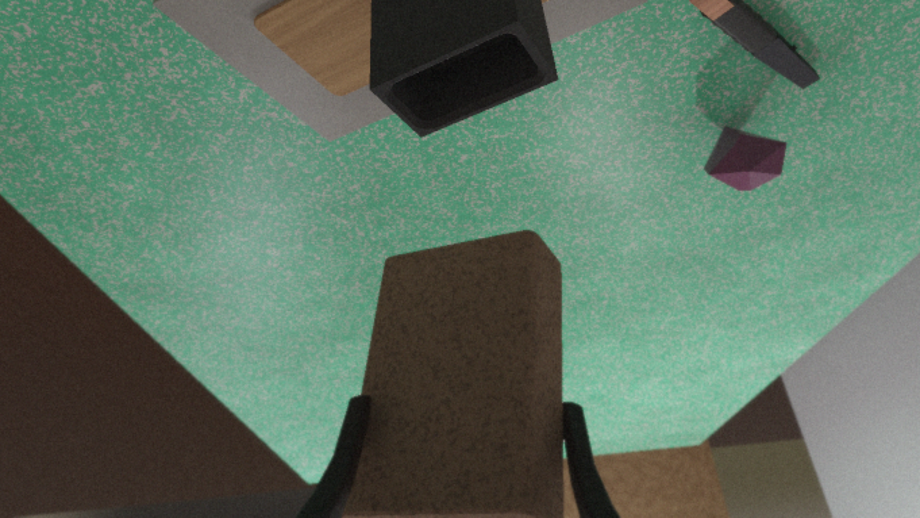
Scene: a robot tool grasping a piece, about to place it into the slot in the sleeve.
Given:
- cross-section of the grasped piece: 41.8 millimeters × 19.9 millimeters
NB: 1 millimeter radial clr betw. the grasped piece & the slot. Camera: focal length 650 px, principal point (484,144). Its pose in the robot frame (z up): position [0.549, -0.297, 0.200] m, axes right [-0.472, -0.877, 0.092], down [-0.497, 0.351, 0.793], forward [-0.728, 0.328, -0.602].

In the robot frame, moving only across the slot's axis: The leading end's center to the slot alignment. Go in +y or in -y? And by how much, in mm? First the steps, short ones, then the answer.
Move right ≈ 2.7 mm, along [-0.44, -0.90, 0.00]
Move away from the camera ≈ 2.3 mm, along [-0.90, 0.44, 0.00]
y: 2.7 × -0.9 + 2.3 × 0.44 = -1.4 mm
Answer: 1.4 mm -y

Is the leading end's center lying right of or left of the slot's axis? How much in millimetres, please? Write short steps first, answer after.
Leading end at (472,261), slot at (465,84)
Gap along the axis ≈ 61.6 mm
Pushed straight in, it lands at (456,80)
Its miss has a component of 8.7 px left
Scale that way ≈ 3.24 px/mm
Offset = 8.7 / 3.24 = 2.7 mm
Answer: 2.7 mm left

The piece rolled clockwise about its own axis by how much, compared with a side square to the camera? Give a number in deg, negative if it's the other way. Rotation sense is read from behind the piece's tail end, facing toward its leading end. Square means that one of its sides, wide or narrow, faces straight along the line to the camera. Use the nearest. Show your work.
Across its leading end, its midline runs from (403,274) to (547,247)
Square to the camera, that would run from (391,254) to (553,268)
So it's rolled about 29° counterclockwise
Answer: -29

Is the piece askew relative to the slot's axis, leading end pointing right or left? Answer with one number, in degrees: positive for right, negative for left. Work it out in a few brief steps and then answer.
Leading end at (472,261)
50 mm back along its center line: (453,482)
If it were straight, that would be at (492,483)
The difference has a component of 38.5 px left
At about 4.94 px/mm, that's 38.5 / 4.94 = 7.8 mm
Its tail end leans asin(7.8 / 50) = 9° that way, so its leading end points right
Answer: 9

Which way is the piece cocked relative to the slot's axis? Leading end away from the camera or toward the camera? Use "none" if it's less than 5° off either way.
none

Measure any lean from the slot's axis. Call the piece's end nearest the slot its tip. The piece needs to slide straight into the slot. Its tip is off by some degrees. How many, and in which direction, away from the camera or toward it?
2 degrees, away from the camera.

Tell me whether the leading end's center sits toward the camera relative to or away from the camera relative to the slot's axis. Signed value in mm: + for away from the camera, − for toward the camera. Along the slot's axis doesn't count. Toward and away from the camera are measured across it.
-2.3

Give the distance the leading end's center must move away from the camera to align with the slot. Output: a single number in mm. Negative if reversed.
2.3

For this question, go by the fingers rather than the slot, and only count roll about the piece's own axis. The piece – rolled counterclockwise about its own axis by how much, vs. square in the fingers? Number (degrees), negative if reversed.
28

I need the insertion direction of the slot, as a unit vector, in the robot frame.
[0.00, 0.00, -1.00]

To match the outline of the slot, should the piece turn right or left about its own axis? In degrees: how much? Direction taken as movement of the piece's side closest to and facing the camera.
2° left

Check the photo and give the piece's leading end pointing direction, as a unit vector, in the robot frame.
[-0.10, -0.12, -0.99]
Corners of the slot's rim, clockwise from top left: (386,91), (512,34), (543,77), (424,128)
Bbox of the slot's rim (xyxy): [386, 34, 543, 128]
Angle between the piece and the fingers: 35°
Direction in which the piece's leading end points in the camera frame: [0.07, -0.78, 0.63]
